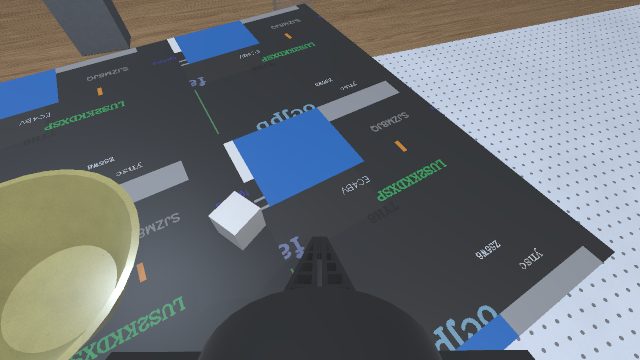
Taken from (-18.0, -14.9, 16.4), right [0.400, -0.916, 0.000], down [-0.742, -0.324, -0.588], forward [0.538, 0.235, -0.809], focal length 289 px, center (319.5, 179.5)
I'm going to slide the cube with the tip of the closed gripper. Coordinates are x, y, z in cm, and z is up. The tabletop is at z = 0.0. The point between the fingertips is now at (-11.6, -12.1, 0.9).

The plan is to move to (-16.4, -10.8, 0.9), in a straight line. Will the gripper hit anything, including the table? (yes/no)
no
